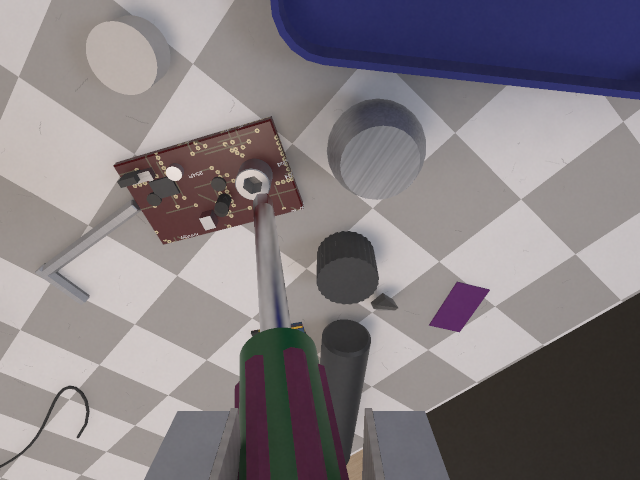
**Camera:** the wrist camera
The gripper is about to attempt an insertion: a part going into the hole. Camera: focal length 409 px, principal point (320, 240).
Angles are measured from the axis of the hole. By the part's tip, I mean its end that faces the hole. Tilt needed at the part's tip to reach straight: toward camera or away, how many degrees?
Toward, 6°
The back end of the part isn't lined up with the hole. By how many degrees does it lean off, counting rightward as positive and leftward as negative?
+8°
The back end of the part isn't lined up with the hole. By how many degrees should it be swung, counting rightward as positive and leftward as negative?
-8°
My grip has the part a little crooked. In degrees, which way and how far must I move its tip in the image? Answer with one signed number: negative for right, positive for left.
-8°
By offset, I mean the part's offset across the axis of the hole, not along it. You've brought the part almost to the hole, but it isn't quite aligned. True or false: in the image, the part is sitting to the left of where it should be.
False
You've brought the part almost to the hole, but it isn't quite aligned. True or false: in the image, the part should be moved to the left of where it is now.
True
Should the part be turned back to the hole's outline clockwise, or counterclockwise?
counterclockwise
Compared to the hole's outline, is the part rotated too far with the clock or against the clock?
with
